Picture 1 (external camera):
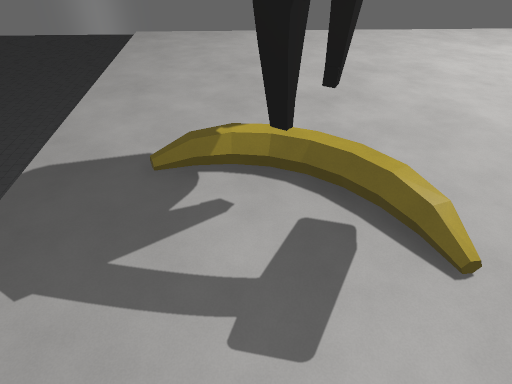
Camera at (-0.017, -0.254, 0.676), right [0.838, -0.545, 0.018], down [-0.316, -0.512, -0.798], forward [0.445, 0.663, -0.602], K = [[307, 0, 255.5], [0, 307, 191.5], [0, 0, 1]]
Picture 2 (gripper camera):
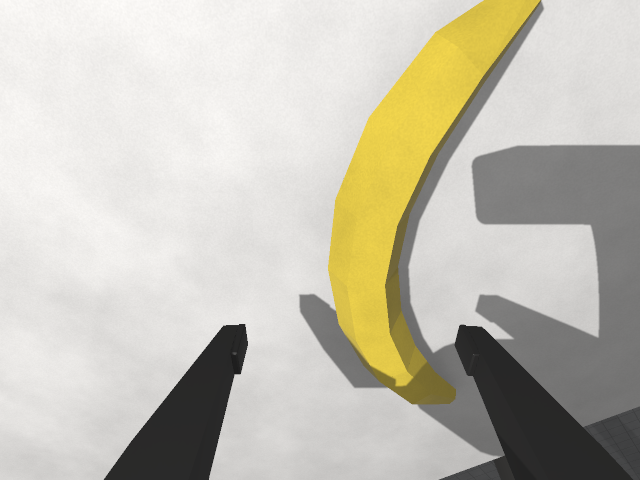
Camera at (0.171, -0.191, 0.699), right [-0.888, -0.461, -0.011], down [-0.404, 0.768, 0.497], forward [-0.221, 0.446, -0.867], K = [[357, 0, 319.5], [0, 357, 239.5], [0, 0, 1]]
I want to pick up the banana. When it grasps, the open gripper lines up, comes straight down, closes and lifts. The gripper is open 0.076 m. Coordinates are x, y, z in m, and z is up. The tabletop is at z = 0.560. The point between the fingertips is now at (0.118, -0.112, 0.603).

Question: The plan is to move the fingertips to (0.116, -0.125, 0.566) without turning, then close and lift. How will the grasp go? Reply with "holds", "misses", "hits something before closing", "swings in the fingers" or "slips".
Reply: holds

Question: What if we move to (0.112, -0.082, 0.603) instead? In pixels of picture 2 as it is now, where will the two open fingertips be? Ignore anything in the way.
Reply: (232, 387) and (420, 388)

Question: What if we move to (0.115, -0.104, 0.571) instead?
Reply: (260, 294) and (428, 295)

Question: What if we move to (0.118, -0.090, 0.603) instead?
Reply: (225, 370) and (420, 371)

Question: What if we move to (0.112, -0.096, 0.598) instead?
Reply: (247, 354) and (438, 355)

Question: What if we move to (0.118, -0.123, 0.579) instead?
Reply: (268, 273) and (455, 273)

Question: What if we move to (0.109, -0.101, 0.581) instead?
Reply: (265, 319) and (439, 320)
